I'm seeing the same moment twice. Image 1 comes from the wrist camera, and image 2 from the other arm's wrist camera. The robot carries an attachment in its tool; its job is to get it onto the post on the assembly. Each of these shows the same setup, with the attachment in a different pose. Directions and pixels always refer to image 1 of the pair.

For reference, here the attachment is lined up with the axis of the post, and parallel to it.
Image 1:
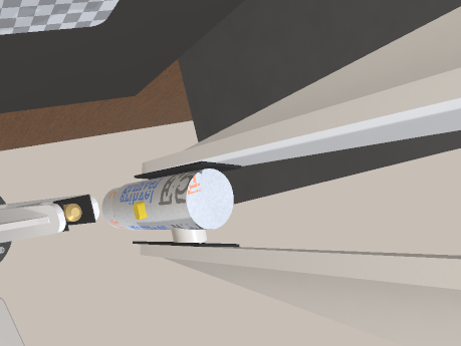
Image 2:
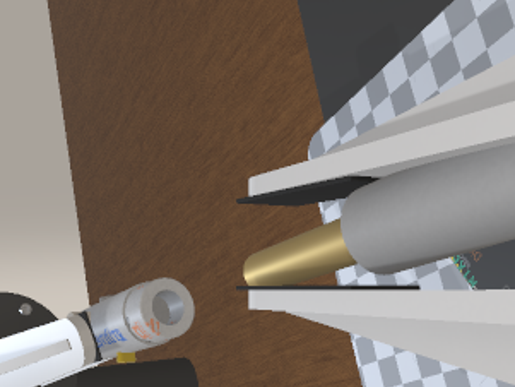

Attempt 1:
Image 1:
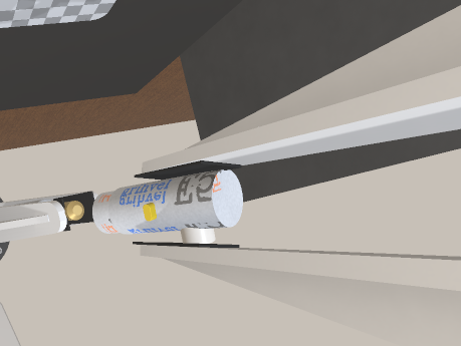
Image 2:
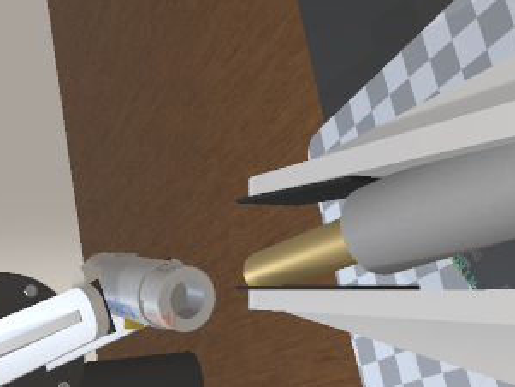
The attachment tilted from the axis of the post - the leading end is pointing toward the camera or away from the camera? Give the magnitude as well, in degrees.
16° toward
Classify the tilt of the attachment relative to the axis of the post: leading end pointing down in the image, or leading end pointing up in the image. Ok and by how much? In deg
2° down
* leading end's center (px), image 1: (106, 213)
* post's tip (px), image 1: (77, 210)

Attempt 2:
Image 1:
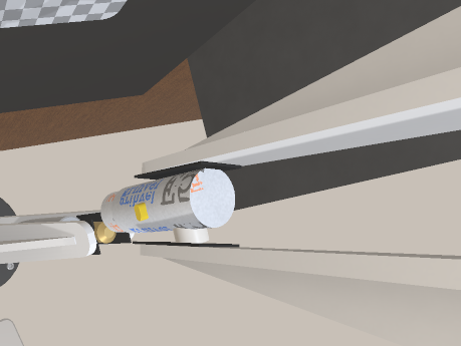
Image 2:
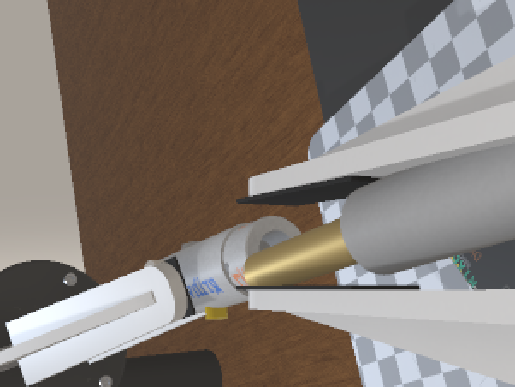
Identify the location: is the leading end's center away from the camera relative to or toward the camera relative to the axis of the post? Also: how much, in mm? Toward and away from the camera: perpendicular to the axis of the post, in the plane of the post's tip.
3.6 mm away
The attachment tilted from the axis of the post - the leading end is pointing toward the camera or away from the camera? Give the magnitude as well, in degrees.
2° toward
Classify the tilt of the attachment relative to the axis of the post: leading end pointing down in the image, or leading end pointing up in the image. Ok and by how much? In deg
2° down
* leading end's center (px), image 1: (117, 212)
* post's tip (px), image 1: (109, 232)

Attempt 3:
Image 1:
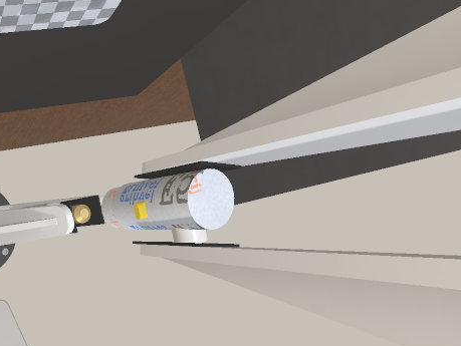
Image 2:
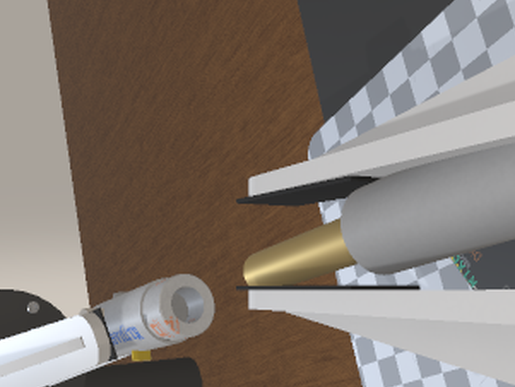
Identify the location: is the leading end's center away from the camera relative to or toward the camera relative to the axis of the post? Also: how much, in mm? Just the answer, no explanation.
0.8 mm toward
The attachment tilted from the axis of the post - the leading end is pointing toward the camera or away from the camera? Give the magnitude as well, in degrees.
1° toward
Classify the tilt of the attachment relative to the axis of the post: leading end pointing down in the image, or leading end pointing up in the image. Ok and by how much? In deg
0°
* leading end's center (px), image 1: (118, 207)
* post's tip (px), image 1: (84, 213)
